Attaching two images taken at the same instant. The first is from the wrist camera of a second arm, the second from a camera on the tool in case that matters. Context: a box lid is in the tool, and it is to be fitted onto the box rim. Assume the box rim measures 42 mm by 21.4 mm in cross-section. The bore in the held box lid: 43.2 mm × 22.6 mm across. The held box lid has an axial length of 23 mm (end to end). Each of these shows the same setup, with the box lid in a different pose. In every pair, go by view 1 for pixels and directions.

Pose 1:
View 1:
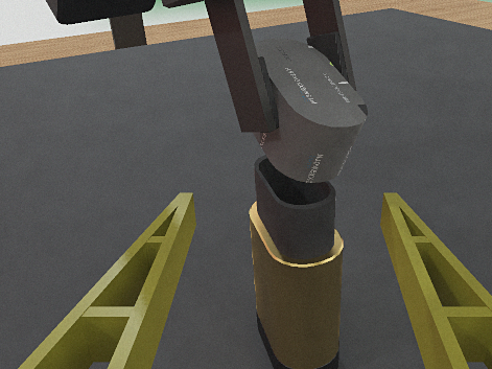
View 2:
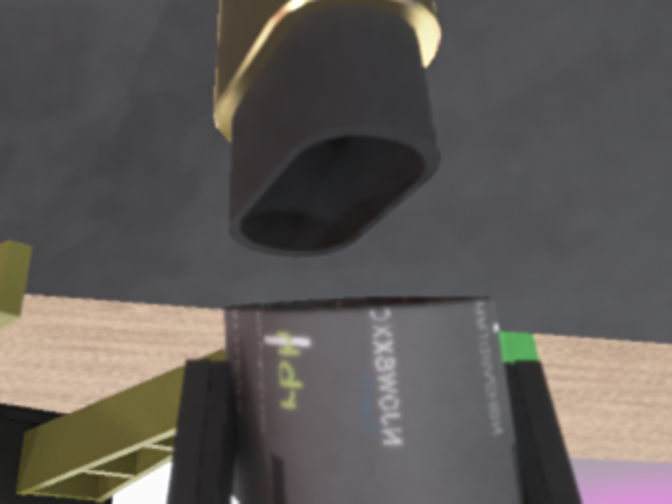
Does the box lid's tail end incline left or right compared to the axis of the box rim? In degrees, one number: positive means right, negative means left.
17
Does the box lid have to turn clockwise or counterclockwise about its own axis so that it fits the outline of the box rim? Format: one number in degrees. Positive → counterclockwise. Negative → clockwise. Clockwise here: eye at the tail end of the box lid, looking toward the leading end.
-8
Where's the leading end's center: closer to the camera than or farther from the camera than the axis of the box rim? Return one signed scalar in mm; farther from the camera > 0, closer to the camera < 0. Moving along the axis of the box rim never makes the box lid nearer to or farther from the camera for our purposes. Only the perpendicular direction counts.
2.5
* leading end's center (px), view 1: (289, 134)
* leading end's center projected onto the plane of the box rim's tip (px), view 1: (290, 173)

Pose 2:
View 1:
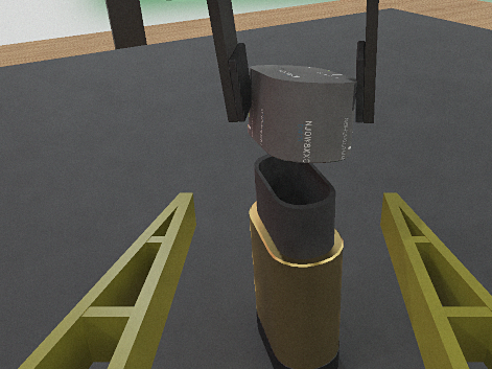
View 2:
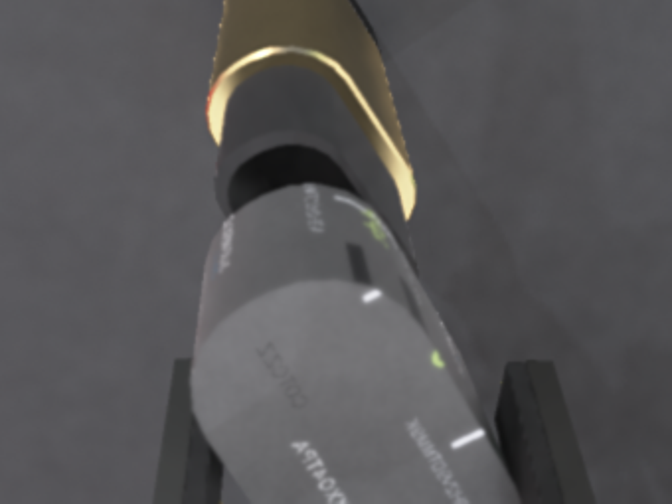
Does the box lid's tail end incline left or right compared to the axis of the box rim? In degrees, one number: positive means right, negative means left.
4
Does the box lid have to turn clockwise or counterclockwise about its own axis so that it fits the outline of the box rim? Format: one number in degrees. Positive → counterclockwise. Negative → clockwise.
2
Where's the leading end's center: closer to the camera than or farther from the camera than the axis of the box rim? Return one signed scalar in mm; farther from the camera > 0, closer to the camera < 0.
-4.0
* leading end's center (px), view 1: (296, 142)
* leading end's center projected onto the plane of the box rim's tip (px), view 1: (296, 182)

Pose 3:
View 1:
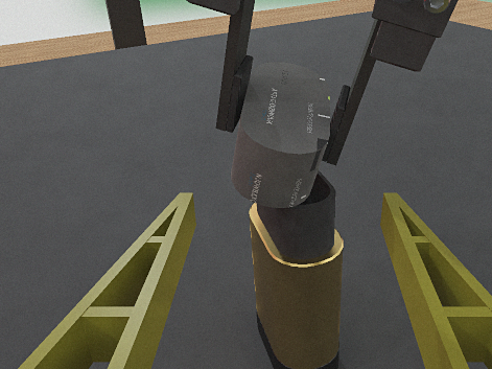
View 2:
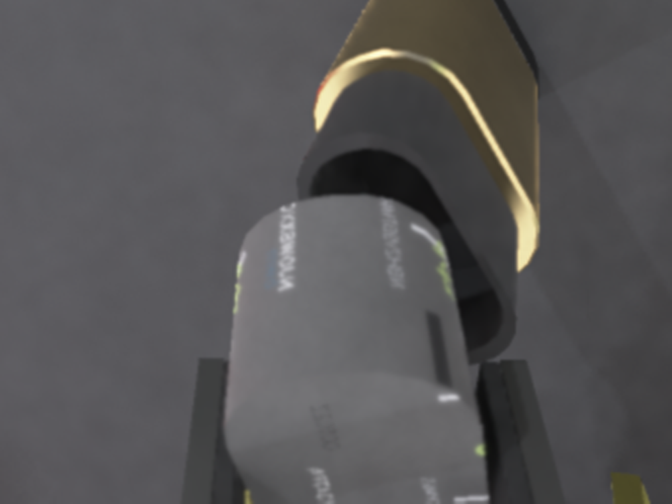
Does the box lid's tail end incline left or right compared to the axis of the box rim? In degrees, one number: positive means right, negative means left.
13
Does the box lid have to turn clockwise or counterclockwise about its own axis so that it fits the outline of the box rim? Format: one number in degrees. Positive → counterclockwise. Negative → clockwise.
23
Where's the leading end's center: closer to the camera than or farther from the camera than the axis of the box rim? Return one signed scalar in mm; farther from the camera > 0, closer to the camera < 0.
-2.3
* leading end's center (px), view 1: (274, 156)
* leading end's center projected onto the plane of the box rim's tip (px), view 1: (275, 181)

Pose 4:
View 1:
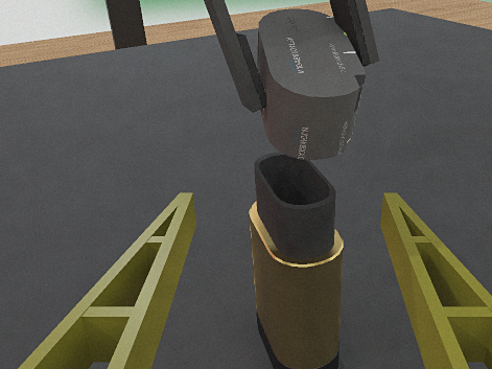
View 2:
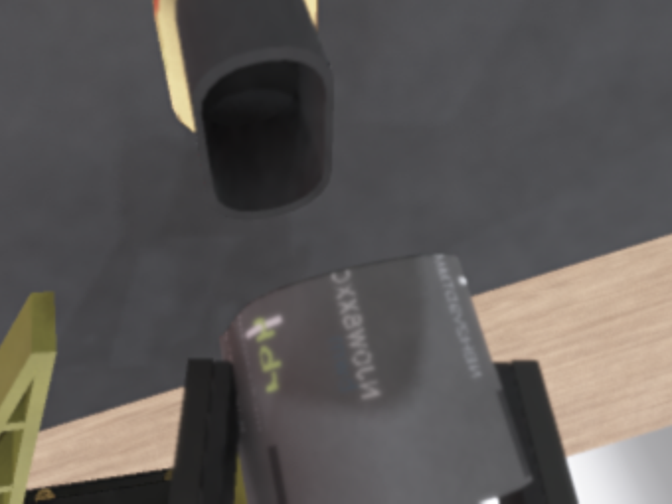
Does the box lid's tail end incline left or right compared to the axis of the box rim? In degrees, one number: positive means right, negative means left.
6
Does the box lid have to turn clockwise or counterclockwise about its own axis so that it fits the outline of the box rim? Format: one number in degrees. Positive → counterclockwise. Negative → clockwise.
9
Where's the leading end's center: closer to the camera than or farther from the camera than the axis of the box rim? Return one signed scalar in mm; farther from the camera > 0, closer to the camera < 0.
-1.4
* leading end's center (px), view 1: (301, 109)
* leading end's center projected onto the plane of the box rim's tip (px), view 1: (302, 179)

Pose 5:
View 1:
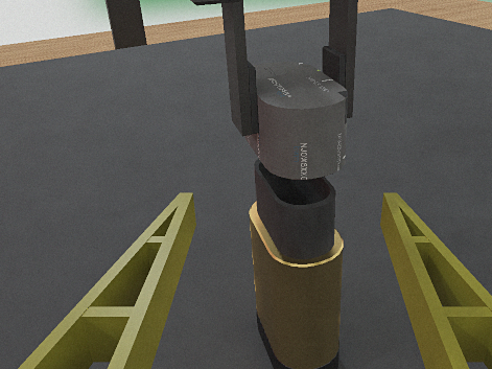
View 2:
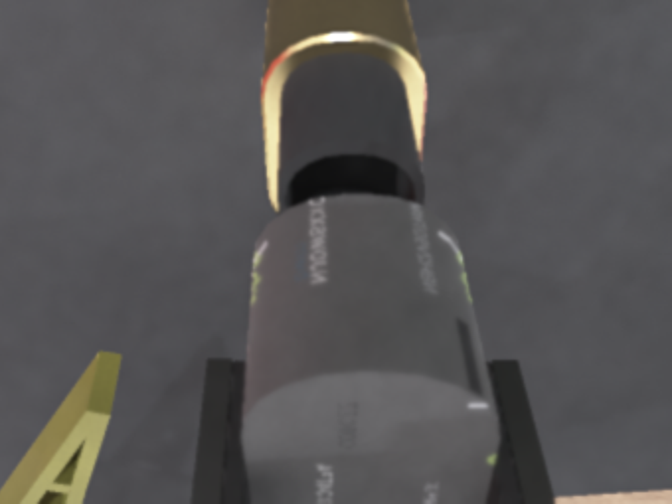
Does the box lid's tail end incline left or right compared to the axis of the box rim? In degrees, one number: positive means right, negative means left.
0
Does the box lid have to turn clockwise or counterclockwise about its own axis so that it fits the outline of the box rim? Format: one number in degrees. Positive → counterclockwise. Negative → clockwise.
0
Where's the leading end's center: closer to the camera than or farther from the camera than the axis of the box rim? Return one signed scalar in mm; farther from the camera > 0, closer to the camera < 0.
0.0
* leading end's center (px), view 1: (292, 146)
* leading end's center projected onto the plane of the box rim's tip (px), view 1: (292, 177)

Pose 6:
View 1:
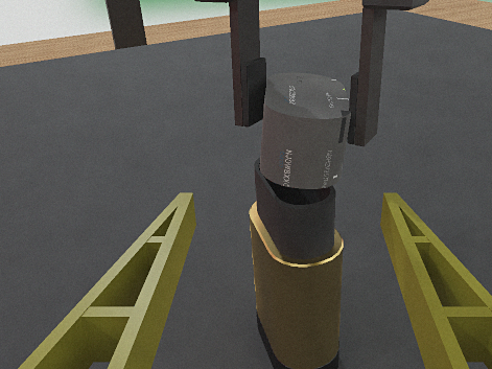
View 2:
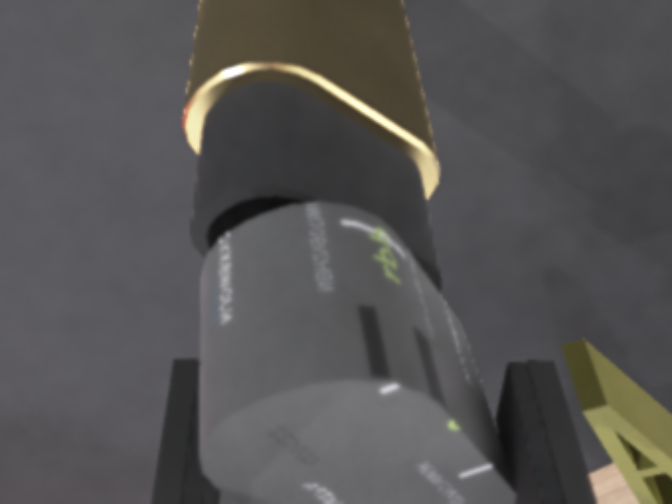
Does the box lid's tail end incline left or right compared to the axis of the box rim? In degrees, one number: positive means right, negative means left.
7
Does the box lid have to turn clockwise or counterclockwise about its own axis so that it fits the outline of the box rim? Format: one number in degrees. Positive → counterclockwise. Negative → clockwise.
20
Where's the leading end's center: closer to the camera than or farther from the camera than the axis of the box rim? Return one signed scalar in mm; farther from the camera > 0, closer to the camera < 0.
-0.4
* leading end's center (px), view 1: (299, 156)
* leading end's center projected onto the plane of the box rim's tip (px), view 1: (300, 177)
